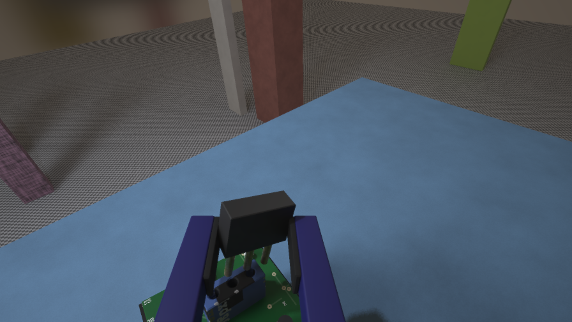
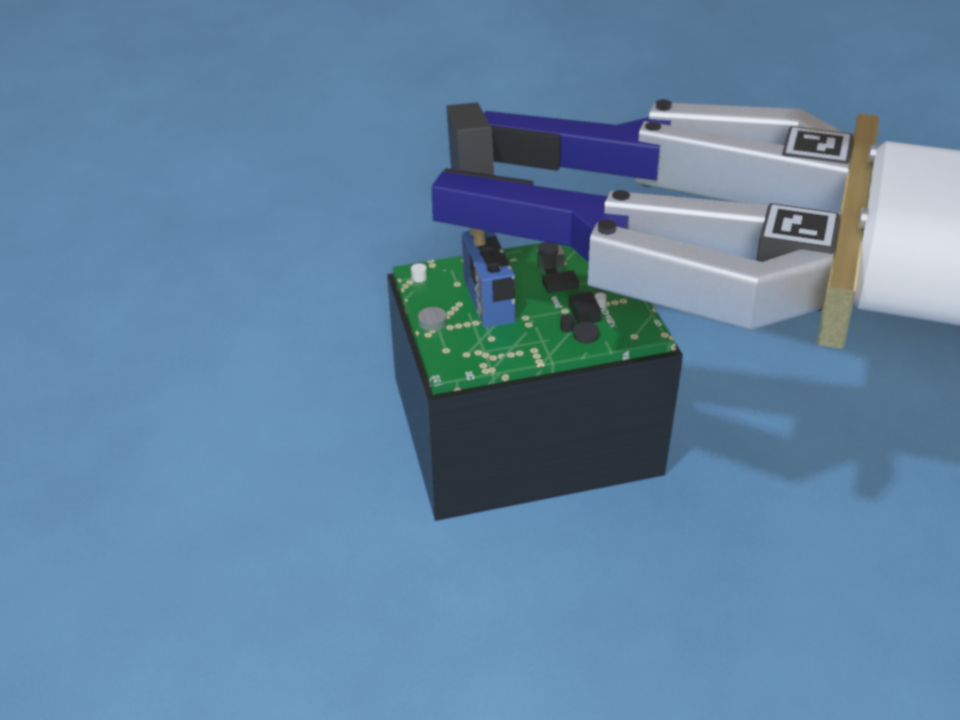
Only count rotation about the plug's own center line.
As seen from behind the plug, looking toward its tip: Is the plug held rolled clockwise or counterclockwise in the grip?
counterclockwise
